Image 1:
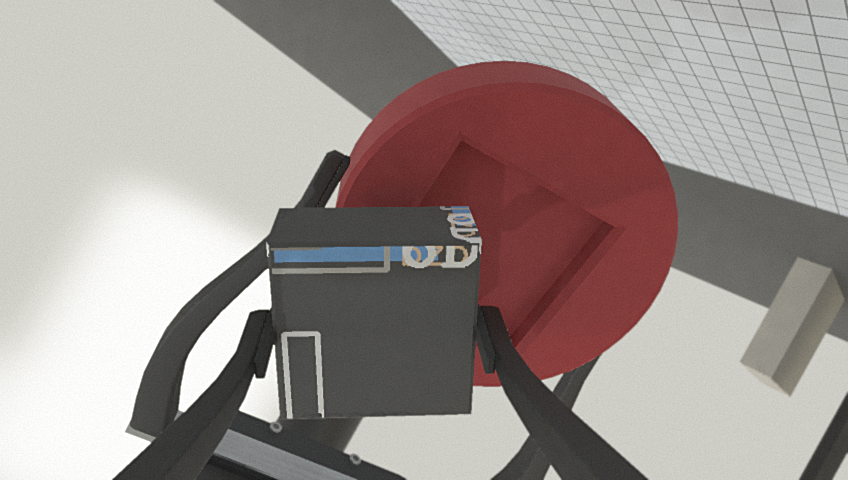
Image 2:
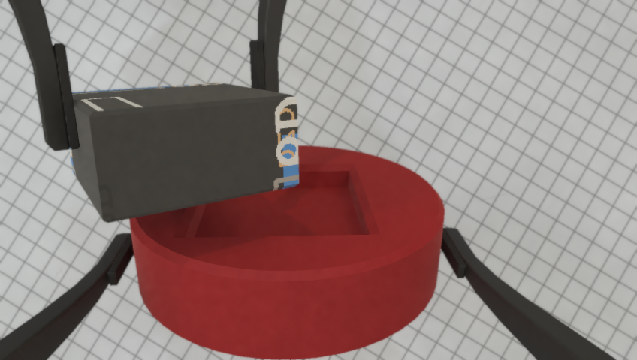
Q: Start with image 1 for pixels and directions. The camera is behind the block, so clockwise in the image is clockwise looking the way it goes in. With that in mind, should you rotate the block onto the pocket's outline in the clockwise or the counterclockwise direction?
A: Rotate it in the clockwise direction.
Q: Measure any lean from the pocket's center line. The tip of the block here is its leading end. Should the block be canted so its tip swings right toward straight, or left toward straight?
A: Right
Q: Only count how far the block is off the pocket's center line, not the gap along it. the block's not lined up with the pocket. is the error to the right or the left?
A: to the left
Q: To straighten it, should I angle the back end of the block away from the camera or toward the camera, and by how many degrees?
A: Away from the camera, 5 degrees
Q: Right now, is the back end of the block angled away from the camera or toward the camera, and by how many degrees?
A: Toward the camera, 5 degrees
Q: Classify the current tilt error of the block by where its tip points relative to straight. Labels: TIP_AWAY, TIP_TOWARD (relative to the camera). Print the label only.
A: TIP_AWAY
